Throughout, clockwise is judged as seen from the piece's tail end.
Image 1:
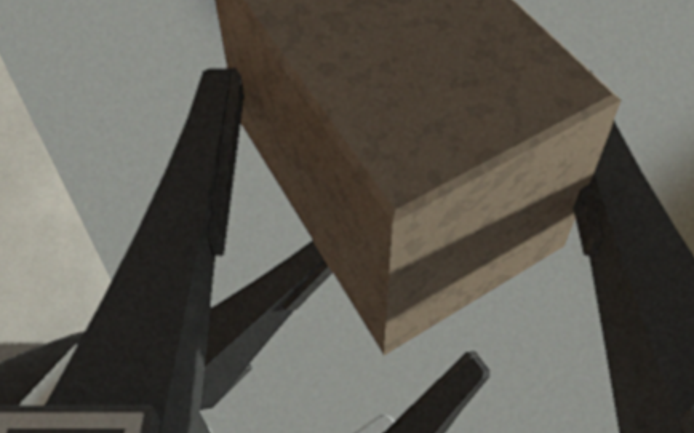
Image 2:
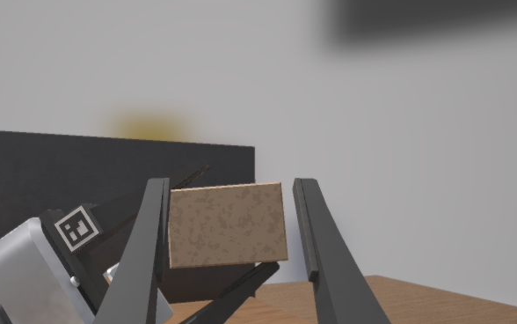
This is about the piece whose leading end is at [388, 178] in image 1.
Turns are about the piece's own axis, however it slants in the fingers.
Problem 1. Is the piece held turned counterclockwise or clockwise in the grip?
counterclockwise
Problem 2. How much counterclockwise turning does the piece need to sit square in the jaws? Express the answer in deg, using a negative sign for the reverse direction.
-30.7
